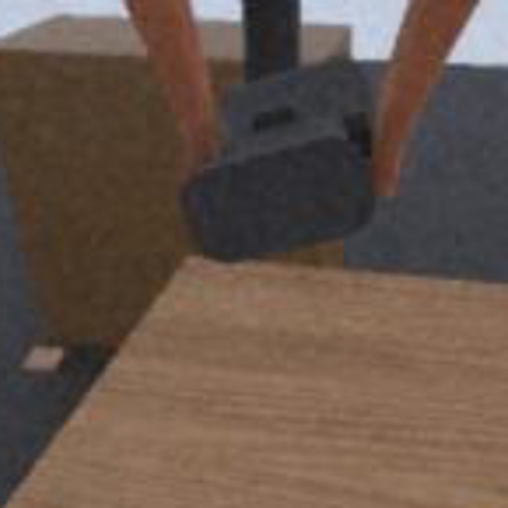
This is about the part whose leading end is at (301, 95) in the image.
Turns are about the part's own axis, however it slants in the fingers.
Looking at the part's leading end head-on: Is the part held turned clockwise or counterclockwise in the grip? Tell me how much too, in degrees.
clockwise, 19°

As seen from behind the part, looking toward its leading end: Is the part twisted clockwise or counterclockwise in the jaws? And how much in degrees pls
counterclockwise, 19°
